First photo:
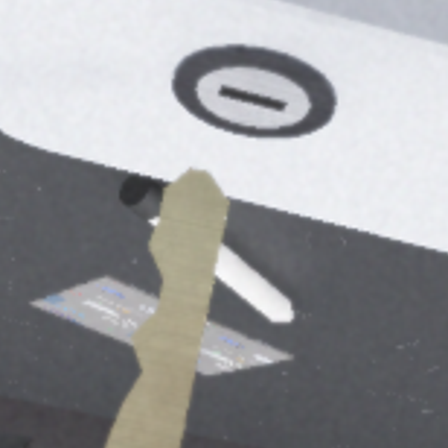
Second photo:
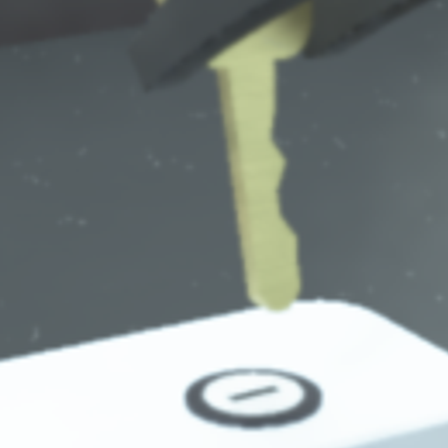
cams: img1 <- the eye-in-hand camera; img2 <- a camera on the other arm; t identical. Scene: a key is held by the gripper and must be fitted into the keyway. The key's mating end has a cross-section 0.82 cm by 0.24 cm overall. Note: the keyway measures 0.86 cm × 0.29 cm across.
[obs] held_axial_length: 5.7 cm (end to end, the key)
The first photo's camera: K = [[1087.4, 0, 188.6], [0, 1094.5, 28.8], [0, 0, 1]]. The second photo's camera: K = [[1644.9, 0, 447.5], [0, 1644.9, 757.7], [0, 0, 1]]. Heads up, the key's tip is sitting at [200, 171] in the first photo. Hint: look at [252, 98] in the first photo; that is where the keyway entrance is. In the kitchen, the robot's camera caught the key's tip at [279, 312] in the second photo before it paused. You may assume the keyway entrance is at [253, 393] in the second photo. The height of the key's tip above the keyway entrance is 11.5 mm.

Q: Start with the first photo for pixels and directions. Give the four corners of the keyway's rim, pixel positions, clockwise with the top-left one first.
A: [221, 84], [288, 101], [282, 112], [217, 95]

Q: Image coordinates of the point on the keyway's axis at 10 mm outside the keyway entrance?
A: [240, 170]

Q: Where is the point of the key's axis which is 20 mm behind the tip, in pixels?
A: [163, 342]

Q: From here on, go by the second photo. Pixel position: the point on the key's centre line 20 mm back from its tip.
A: [259, 167]

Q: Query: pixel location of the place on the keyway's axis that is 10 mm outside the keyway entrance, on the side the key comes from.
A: [251, 328]

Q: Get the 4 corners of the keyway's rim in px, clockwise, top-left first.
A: [223, 396], [273, 384], [283, 391], [232, 403]

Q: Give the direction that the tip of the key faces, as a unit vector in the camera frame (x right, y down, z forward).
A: [0.09, 0.90, 0.43]

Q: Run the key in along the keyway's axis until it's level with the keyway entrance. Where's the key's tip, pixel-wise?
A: [280, 387]

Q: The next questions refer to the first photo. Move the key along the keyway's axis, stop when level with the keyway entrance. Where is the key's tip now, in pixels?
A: [216, 89]

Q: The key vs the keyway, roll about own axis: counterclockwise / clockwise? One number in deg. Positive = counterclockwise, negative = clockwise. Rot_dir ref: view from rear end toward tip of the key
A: +10.3

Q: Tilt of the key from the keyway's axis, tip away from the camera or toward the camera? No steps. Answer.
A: Toward

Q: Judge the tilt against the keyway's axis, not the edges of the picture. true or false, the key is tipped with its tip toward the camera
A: true

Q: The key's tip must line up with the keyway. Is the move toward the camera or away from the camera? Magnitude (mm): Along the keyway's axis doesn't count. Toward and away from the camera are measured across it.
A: 0.6 mm away

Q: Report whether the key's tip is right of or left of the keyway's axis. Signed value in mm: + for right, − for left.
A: -4.7

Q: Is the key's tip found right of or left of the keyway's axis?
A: Left
